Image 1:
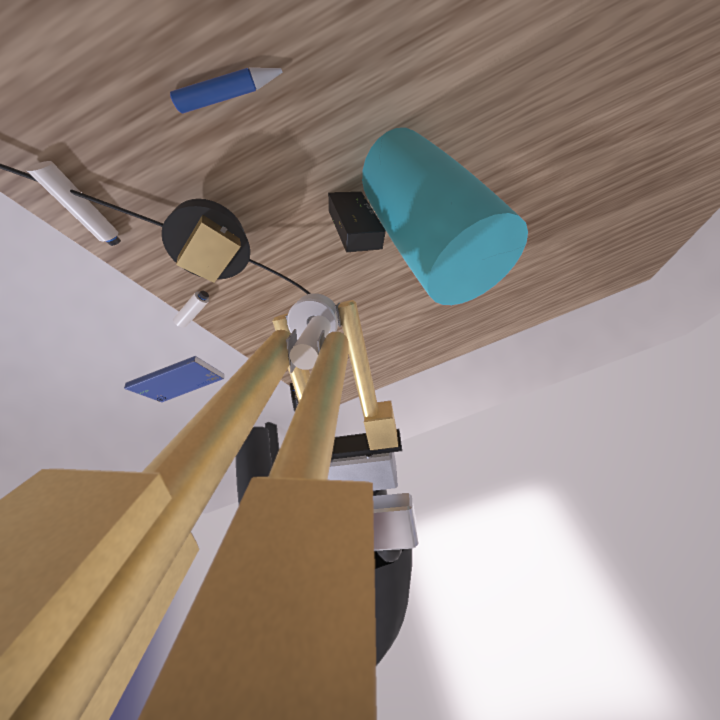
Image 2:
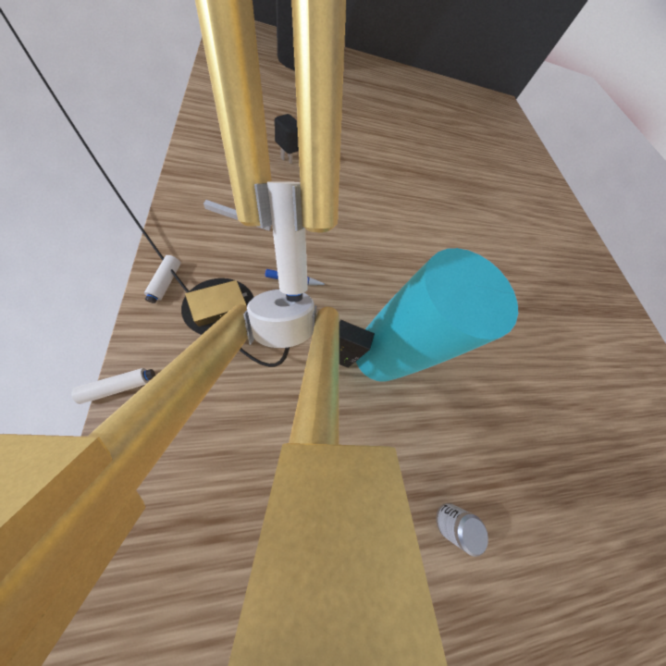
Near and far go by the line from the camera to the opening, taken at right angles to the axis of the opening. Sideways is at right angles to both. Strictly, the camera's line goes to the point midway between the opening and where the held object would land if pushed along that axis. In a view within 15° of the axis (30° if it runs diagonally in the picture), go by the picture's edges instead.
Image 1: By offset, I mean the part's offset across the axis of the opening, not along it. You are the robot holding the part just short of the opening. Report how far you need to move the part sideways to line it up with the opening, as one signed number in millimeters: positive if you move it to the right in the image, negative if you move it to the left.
-4.3 mm
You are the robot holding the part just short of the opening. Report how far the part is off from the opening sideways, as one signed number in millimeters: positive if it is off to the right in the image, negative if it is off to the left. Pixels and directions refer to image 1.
+4.3 mm
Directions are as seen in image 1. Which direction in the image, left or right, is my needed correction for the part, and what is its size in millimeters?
Left, 4.3 mm
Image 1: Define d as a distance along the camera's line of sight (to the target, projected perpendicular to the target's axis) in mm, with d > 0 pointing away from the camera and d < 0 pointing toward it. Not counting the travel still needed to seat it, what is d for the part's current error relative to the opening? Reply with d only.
-3.5
